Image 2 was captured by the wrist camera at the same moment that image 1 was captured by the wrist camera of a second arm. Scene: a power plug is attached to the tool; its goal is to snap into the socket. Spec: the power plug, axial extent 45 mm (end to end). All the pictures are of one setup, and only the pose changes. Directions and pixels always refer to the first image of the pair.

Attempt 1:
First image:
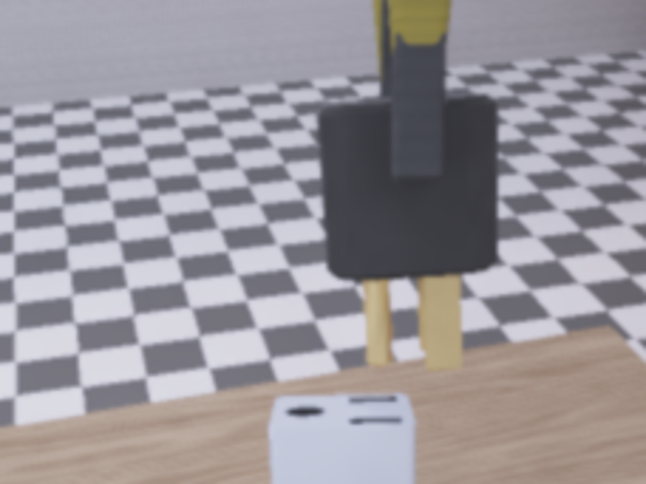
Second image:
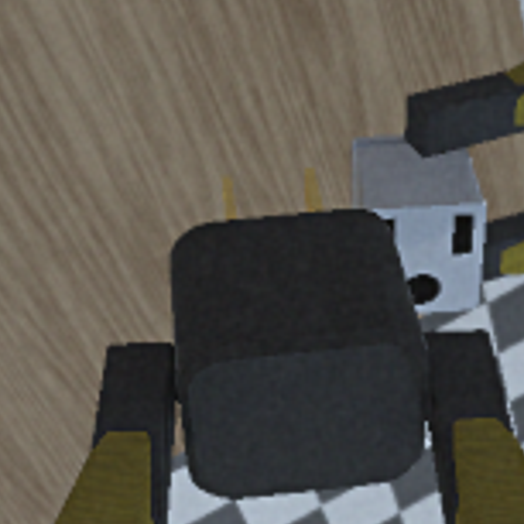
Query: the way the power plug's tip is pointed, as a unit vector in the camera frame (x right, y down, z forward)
[0.07, 0.93, 0.36]

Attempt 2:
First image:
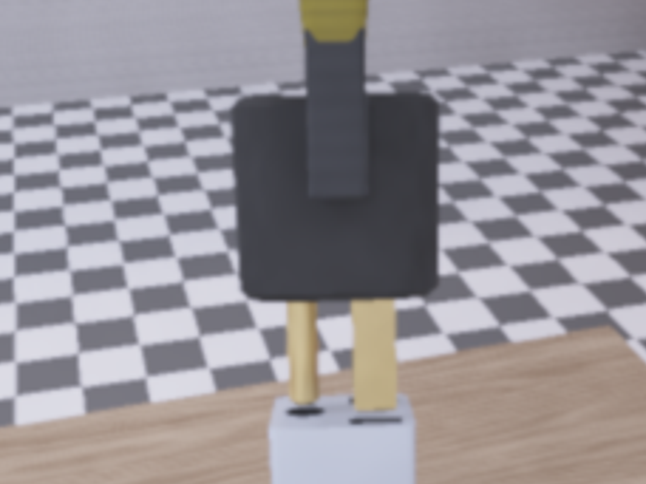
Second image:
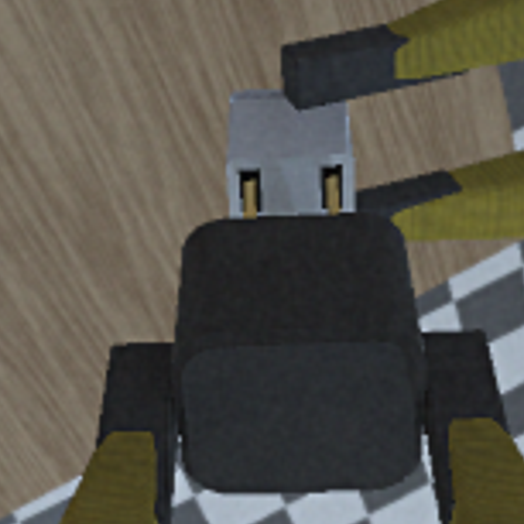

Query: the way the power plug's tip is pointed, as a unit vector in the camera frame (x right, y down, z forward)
[0.03, 0.95, 0.30]
